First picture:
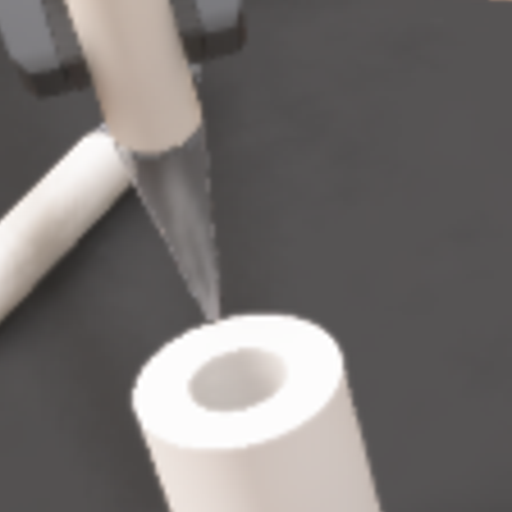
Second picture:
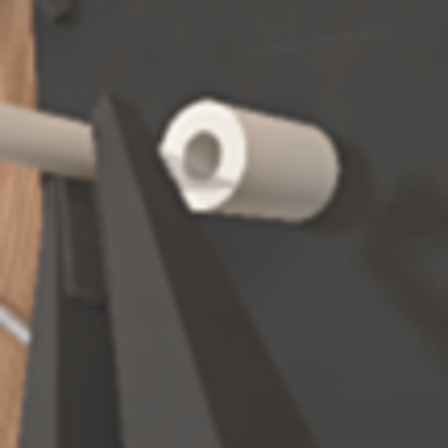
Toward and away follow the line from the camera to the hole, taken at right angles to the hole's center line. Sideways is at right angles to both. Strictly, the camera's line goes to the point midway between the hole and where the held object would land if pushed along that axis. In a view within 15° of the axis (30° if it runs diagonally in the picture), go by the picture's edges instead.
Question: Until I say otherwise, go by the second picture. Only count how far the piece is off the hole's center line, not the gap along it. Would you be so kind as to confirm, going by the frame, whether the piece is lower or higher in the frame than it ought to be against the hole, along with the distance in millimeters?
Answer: Lower, 4.6 mm
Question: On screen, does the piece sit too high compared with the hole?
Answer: No
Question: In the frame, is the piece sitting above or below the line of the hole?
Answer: Below
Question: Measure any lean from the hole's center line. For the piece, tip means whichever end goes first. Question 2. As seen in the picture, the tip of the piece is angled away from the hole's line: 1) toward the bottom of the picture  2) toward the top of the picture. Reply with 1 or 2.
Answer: 1
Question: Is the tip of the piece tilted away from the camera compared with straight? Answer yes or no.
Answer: no
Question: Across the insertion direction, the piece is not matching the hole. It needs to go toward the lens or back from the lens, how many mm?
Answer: Back from the lens, 8.8 mm.
